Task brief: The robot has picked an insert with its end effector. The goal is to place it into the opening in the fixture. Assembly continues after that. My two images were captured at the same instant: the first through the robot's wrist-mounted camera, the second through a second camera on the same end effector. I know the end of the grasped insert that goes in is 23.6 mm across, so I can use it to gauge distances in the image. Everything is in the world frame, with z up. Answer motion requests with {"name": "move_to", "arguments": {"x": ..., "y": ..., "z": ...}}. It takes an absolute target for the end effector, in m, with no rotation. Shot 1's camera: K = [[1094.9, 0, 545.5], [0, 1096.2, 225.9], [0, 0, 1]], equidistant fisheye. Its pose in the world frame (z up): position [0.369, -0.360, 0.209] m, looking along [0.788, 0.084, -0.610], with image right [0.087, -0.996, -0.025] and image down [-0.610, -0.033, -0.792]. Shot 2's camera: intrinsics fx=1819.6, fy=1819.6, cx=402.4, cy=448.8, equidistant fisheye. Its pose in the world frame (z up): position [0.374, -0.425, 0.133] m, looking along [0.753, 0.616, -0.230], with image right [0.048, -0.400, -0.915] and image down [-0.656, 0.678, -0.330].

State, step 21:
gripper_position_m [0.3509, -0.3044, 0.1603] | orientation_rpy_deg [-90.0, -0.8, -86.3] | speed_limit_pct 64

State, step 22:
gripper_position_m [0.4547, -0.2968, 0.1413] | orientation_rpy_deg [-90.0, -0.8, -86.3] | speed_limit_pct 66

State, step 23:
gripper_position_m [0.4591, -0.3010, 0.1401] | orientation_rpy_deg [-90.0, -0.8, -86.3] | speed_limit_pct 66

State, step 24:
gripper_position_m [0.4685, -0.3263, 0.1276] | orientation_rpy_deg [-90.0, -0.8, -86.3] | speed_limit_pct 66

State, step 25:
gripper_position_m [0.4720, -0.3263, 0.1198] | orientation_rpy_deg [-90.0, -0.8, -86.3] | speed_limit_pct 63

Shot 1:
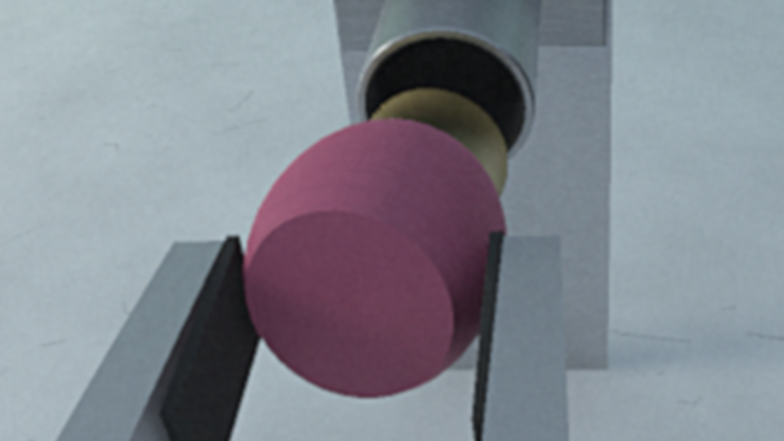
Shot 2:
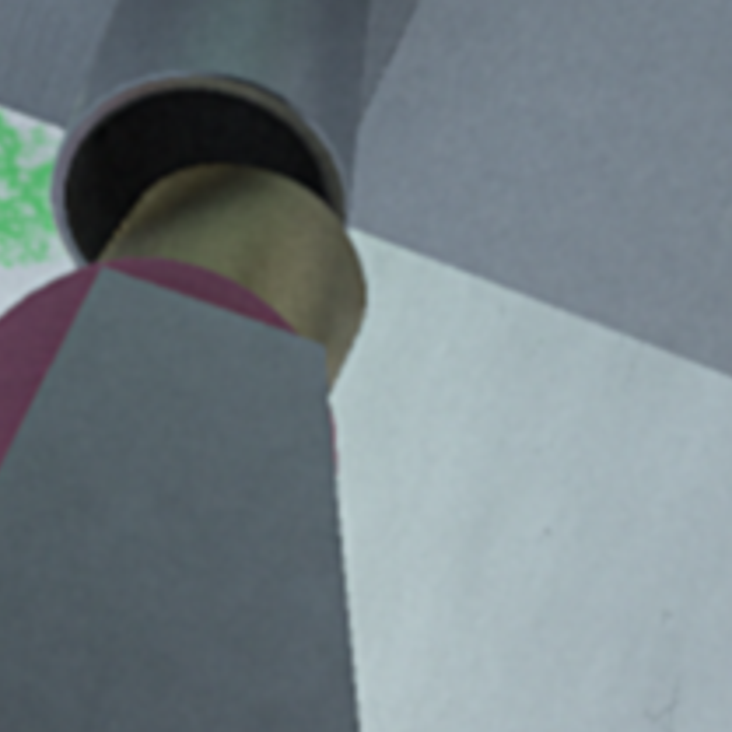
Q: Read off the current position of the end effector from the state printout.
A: [0.4720, -0.3263, 0.1198]
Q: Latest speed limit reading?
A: 63%
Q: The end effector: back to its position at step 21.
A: {"name": "move_to", "arguments": {"x": 0.3509, "y": -0.3044, "z": 0.1603}}
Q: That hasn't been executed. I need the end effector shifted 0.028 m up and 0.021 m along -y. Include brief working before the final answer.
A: Now at [0.4720, -0.3263, 0.1198]
Move by [0.0000, -0.0210, 0.0280]
x: 0.4720 + 0.0000 = 0.4720
y: -0.3263 - 0.0210 = -0.3473
z: 0.1198 + 0.0280 = 0.1478
So: {"name": "move_to", "arguments": {"x": 0.4720, "y": -0.3473, "z": 0.1478}}
